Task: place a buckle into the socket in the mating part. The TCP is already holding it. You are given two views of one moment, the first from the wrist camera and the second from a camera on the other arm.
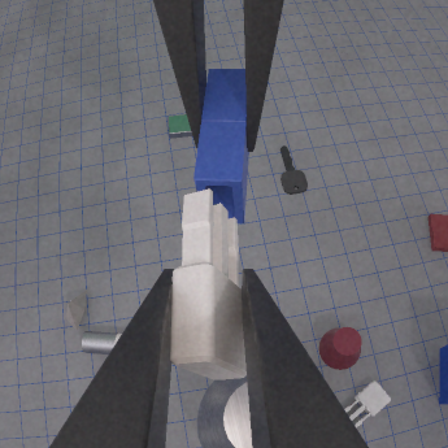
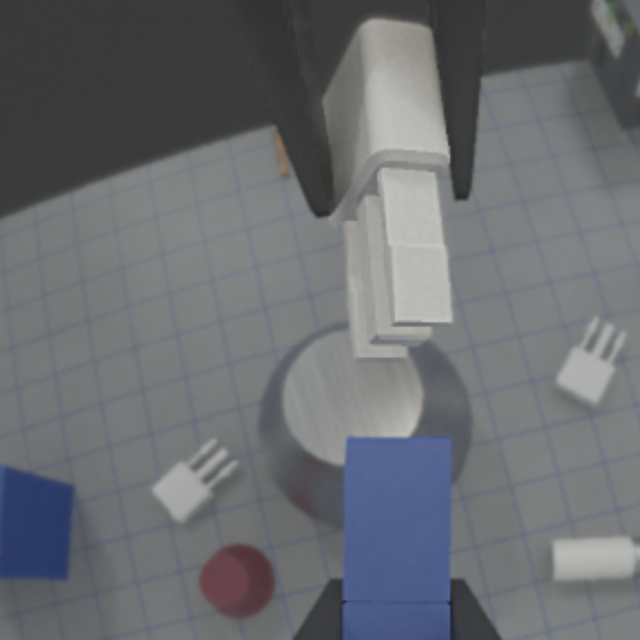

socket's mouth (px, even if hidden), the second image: (398, 451)
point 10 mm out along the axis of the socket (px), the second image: (399, 379)
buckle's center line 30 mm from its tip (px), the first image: (212, 328)
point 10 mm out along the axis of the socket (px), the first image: (217, 235)

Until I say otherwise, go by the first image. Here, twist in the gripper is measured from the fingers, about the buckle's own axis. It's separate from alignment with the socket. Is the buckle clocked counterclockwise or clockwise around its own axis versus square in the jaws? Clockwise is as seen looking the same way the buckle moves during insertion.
counterclockwise
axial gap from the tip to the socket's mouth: 1.1 cm
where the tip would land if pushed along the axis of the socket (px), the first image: (215, 172)

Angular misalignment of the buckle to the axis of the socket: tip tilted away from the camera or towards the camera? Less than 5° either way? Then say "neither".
neither
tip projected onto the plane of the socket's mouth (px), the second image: (399, 430)
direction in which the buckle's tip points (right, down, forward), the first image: [0.00, -0.89, 0.46]
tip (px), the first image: (211, 208)

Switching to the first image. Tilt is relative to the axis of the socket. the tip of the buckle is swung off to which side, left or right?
left

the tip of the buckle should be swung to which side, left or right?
right

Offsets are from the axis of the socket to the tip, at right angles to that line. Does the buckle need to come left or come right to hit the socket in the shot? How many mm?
Right, 2 mm

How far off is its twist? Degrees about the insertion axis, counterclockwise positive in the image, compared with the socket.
+20

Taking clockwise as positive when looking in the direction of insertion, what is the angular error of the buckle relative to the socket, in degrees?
-20°
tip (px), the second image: (400, 342)

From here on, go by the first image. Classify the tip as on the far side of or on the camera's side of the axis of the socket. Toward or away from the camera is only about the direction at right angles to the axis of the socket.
camera's side
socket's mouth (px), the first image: (220, 203)

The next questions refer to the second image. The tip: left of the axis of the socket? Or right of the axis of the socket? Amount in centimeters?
0.0 cm

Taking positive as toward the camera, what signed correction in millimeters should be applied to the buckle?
-16 mm
